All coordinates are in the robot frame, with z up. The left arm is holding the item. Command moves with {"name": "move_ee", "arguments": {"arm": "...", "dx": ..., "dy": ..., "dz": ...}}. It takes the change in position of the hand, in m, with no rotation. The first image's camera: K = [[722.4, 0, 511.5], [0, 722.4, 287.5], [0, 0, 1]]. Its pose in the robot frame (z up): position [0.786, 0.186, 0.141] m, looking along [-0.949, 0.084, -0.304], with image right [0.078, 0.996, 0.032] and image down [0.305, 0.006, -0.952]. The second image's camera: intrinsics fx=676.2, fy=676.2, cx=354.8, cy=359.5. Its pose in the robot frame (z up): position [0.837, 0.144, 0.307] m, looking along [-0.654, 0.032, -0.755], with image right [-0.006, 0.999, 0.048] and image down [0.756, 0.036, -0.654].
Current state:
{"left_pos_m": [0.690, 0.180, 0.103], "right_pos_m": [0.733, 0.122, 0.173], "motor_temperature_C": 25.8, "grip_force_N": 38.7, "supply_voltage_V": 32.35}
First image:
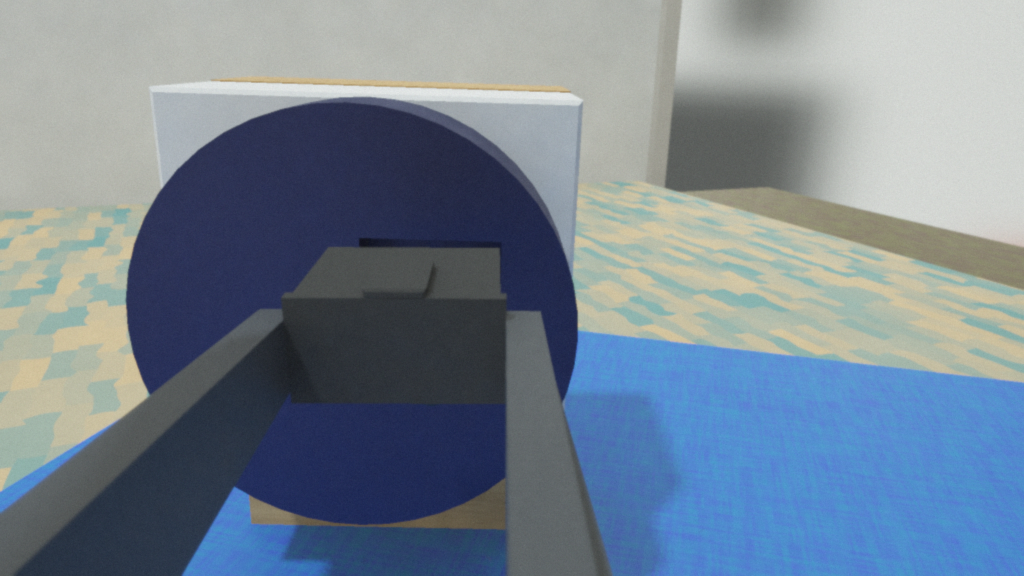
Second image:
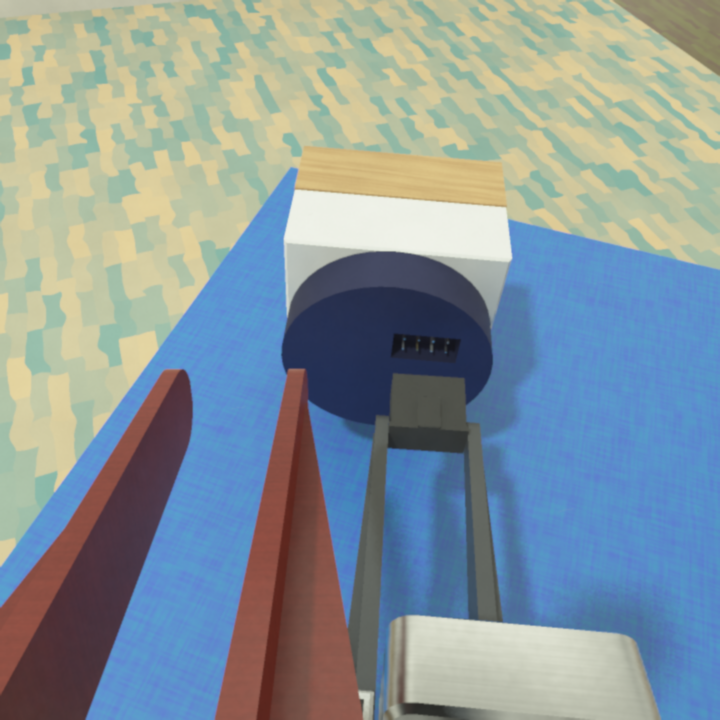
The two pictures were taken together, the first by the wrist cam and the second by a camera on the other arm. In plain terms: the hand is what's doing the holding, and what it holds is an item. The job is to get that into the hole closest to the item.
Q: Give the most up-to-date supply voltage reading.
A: 32.35 V

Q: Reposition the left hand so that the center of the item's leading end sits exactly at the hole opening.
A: {"name": "move_ee", "arguments": {"arm": "left", "dx": -0.025, "dy": 0.002, "dz": -0.005}}
